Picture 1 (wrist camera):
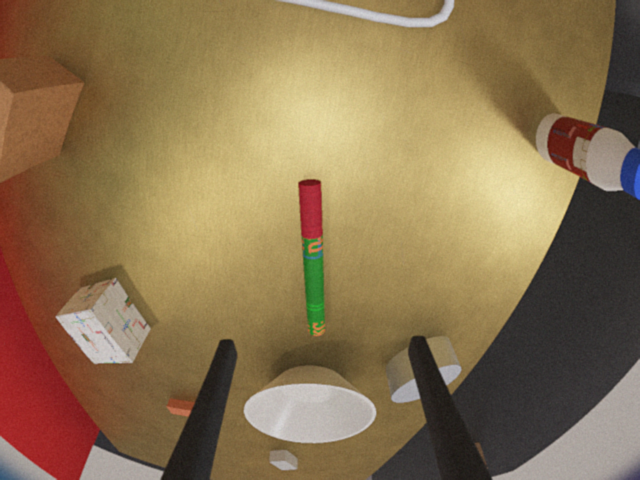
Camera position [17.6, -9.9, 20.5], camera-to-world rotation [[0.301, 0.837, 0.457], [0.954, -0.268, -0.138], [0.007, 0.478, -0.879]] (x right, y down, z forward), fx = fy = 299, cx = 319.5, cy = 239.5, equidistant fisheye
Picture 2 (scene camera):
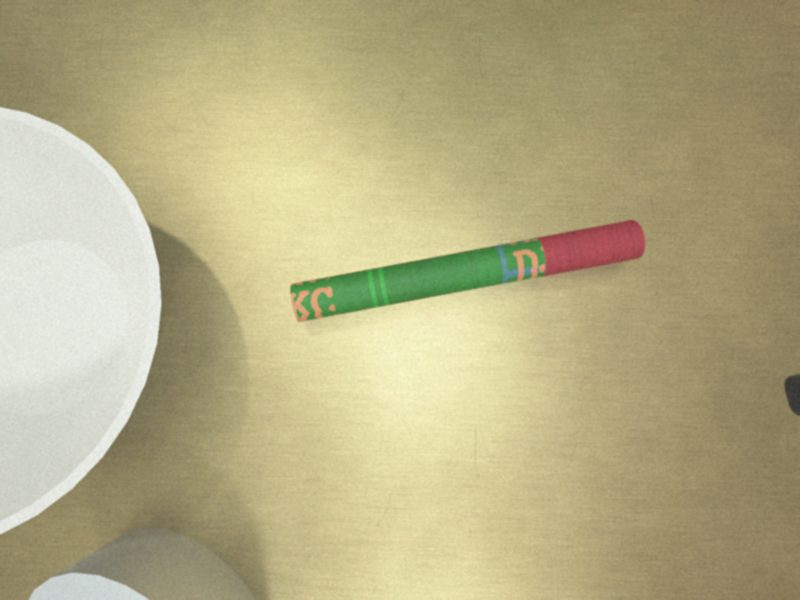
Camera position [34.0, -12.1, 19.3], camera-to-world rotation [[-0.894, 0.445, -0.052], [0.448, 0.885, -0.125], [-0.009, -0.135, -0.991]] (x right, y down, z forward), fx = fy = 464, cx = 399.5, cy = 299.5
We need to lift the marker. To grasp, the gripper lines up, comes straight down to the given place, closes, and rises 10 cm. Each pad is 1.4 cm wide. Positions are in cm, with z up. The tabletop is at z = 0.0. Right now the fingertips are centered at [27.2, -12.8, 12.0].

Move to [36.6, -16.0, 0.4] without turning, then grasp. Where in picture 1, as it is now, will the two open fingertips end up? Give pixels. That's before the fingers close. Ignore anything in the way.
[276, 324] and [358, 322]

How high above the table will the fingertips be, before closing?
0.4 cm

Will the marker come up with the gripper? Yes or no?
Yes

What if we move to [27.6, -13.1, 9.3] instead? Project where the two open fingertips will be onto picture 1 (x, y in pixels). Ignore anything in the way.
[243, 315] and [391, 313]

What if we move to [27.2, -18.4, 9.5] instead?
[163, 327] and [293, 333]

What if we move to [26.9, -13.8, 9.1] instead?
[227, 304] and [376, 303]

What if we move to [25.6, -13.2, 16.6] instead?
[175, 419] and [421, 423]

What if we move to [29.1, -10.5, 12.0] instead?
[297, 365] and [456, 354]

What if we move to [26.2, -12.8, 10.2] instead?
[233, 306] and [398, 303]

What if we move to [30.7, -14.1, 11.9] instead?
[245, 389] and [390, 388]

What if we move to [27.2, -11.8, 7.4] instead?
[268, 282] and [406, 279]
